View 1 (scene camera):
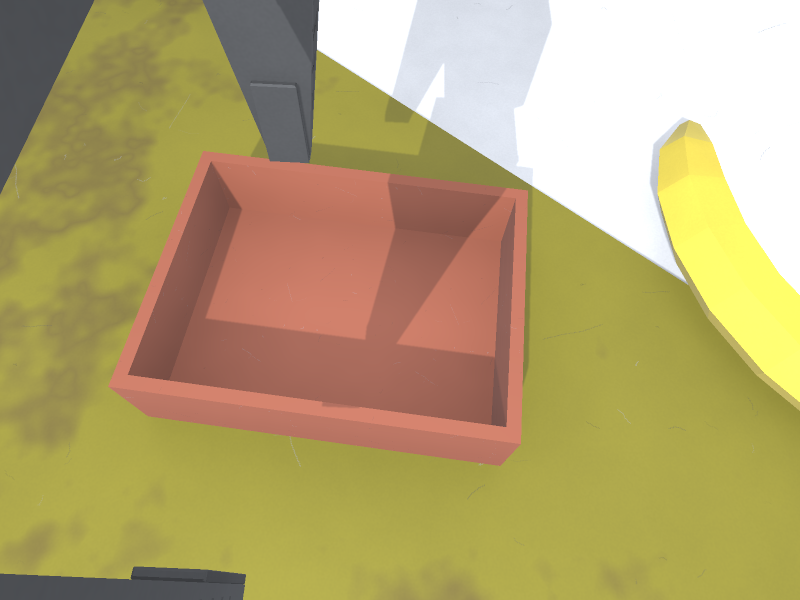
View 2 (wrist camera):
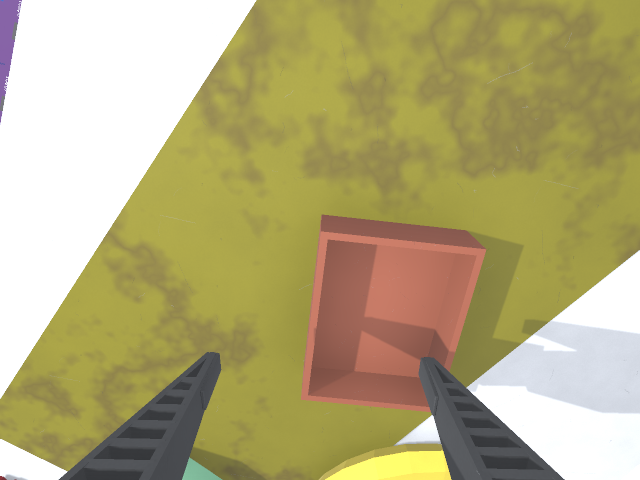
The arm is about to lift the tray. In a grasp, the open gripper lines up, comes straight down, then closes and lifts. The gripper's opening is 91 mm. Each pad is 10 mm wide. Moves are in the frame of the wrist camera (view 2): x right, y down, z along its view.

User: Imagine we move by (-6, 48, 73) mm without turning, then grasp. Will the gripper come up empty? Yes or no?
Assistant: Yes

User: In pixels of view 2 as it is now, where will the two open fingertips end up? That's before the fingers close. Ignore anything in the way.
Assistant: (241, 396) and (379, 399)

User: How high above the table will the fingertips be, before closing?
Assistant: 19 mm

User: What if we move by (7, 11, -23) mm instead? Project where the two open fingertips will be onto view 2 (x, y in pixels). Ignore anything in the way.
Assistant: (223, 408) and (453, 413)

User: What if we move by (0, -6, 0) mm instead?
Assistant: (220, 348) and (419, 353)

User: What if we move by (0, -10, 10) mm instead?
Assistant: (226, 334) and (413, 338)
